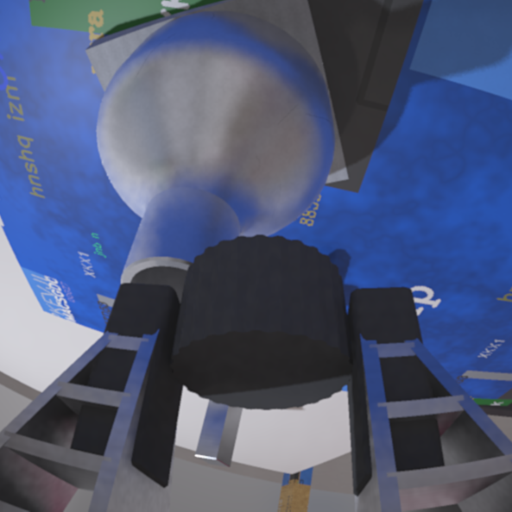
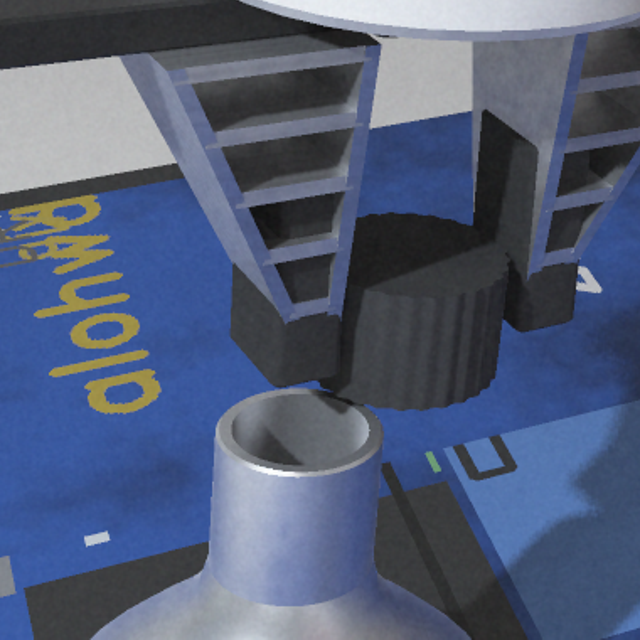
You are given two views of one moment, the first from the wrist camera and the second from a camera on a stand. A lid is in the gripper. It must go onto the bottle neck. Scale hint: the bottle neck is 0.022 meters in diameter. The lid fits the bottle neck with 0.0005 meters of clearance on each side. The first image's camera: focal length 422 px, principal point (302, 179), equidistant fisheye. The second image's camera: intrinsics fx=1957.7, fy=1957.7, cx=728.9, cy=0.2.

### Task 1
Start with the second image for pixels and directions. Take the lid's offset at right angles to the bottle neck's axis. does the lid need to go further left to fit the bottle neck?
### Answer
yes
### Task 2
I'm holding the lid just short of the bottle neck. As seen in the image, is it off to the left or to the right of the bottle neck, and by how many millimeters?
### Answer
To the right, 13 mm
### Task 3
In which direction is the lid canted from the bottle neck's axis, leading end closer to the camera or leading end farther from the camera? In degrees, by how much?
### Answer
Closer, 1 degree
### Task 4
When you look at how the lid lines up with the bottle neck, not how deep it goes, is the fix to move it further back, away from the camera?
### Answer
No
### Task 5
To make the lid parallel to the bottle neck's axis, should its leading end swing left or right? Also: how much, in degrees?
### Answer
Right, 1 degree
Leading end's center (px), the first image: (263, 289)
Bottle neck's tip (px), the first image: (174, 296)
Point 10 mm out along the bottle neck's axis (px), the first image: (165, 340)
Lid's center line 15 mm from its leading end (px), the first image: (262, 367)
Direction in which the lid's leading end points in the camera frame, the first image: [-0.04, -0.60, 0.80]
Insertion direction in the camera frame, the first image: [-0.02, -0.61, 0.79]
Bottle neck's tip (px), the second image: (300, 428)
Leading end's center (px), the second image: (400, 361)
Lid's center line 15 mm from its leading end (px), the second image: (411, 265)
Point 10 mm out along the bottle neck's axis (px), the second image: (305, 362)
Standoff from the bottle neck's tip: 3 mm
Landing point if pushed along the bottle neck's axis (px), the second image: (399, 380)
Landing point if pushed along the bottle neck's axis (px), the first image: (264, 276)
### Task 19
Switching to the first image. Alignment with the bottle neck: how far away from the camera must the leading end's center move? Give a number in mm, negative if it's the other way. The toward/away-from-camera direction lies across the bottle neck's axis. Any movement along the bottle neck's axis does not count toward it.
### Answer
10
